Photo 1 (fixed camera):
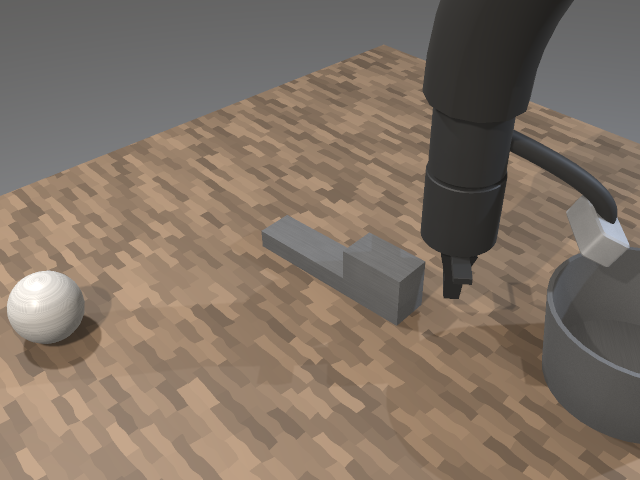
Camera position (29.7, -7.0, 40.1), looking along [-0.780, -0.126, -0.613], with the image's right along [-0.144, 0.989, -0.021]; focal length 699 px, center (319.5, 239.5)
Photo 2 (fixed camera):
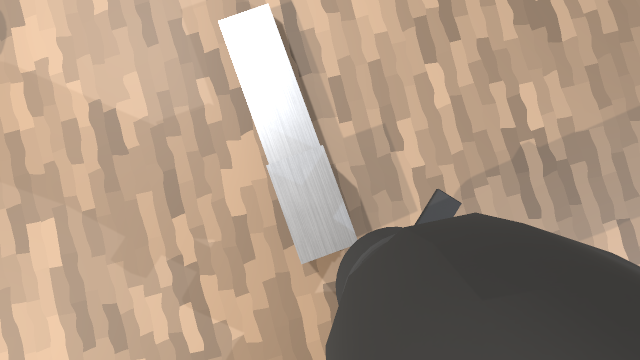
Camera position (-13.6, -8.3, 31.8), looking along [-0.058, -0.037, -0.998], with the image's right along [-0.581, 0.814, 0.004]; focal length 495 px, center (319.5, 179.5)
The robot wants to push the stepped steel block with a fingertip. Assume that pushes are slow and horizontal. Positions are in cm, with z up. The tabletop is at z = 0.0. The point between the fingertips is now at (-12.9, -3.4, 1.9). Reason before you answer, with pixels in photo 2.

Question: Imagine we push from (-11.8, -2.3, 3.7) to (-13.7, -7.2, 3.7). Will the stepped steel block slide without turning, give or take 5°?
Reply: Center of mass: (295, 157)
Path: (386, 302) to (335, 222)
Looking along the push, its line passes 0.1 cm left of the center of mass.
That leaves almost no lever to turn it.
Answer: Yes
